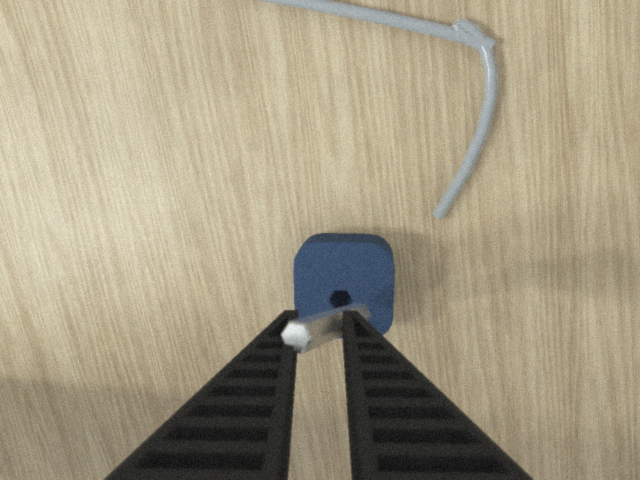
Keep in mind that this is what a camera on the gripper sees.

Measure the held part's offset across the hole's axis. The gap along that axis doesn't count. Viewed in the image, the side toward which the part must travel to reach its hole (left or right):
Left

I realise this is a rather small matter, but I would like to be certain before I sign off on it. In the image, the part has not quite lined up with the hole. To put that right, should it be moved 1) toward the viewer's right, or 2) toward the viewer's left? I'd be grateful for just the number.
2

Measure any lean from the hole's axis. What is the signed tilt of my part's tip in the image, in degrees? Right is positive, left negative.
17.4°

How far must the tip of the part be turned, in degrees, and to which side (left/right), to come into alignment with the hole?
17.4 degrees, left

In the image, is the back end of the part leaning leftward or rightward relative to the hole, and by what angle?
Leftward, 17.4°

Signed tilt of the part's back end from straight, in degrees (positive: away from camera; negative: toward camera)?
-13.6°

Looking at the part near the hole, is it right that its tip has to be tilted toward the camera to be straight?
Yes
